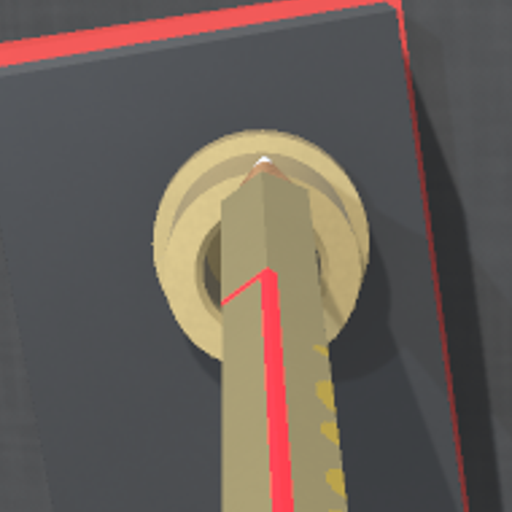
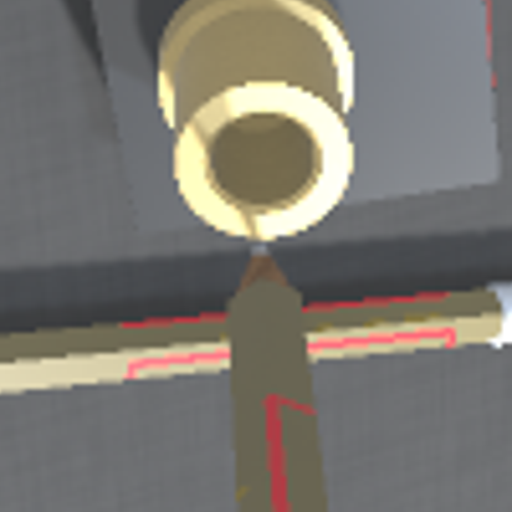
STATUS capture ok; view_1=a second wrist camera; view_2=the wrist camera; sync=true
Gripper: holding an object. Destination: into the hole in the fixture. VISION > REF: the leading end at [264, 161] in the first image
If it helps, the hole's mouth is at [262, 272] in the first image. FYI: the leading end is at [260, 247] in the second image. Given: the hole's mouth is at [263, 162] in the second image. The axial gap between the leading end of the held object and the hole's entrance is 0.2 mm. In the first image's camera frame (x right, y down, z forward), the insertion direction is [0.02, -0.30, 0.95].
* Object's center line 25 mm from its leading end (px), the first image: [268, 229]
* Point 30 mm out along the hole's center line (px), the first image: [264, 320]
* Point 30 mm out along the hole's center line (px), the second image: [274, 293]
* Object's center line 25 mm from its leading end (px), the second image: [267, 328]
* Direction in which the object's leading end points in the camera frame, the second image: [0.02, -0.44, 0.90]
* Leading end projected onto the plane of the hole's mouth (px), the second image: [259, 246]
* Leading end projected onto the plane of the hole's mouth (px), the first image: [264, 161]

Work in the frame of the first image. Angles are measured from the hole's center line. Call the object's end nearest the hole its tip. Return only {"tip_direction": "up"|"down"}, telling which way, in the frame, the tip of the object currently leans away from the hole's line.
{"tip_direction": "up"}

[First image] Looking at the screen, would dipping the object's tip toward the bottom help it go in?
Yes

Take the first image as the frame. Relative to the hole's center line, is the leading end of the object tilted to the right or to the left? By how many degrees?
1° left

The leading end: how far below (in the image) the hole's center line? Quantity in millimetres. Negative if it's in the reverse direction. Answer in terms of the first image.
-12.0
